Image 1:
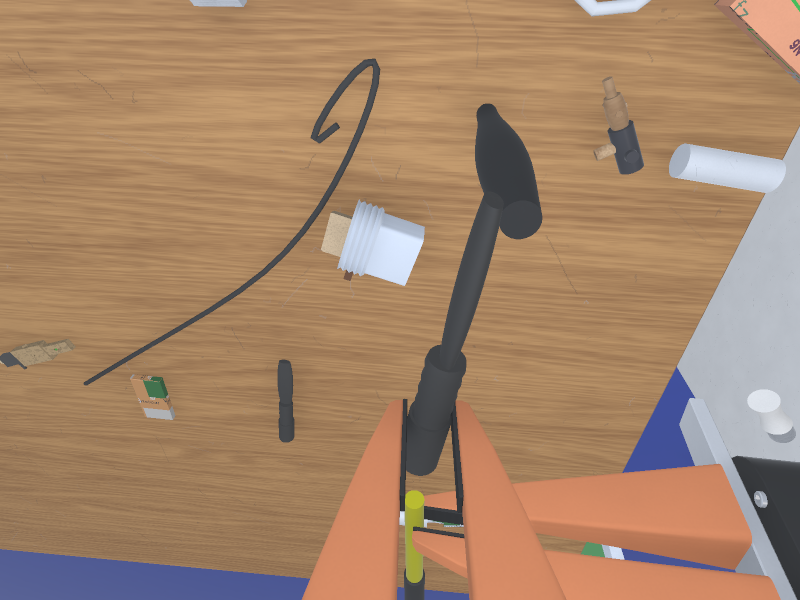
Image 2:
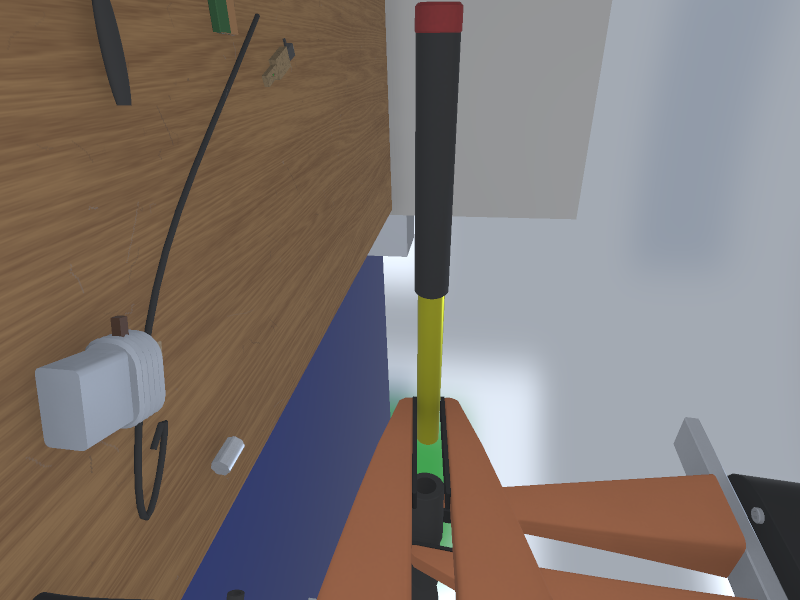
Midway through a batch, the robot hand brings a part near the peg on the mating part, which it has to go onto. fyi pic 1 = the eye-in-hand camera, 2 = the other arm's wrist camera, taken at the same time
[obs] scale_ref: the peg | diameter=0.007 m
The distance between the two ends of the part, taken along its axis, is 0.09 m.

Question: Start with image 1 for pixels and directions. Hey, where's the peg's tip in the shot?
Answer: [414, 499]
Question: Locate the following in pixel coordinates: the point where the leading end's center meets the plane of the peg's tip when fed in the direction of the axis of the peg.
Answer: [417, 499]
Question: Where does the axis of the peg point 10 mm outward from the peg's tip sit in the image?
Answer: [414, 482]
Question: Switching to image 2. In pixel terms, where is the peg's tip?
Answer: [427, 436]
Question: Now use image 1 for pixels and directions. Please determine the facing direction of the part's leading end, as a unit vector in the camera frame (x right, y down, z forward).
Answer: [-0.15, 0.80, 0.58]
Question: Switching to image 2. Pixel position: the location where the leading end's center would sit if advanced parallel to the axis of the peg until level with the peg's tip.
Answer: [426, 439]
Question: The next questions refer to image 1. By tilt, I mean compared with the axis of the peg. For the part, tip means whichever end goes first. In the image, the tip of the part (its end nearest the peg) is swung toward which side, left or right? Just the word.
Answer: left
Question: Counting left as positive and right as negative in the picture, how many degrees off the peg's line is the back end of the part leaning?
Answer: -9.7°
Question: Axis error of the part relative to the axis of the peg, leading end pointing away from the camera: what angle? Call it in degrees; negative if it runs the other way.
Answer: 1.9
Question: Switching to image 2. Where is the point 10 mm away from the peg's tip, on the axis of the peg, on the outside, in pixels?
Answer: [426, 457]
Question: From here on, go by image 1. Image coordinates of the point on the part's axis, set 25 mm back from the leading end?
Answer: [432, 406]
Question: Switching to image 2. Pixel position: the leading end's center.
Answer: [425, 485]
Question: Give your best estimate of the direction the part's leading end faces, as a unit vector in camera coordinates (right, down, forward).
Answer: [-0.01, -0.94, -0.35]
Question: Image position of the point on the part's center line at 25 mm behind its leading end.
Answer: [424, 539]
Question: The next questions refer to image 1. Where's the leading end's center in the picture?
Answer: [418, 458]
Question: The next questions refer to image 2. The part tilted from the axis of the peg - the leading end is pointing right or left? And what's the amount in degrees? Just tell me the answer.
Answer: 0.6° left
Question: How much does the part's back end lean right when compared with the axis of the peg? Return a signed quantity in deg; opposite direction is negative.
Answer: 0.6
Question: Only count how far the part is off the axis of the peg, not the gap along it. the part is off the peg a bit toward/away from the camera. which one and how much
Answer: toward, 1.2 mm
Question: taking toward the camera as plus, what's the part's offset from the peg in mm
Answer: +1.2 mm
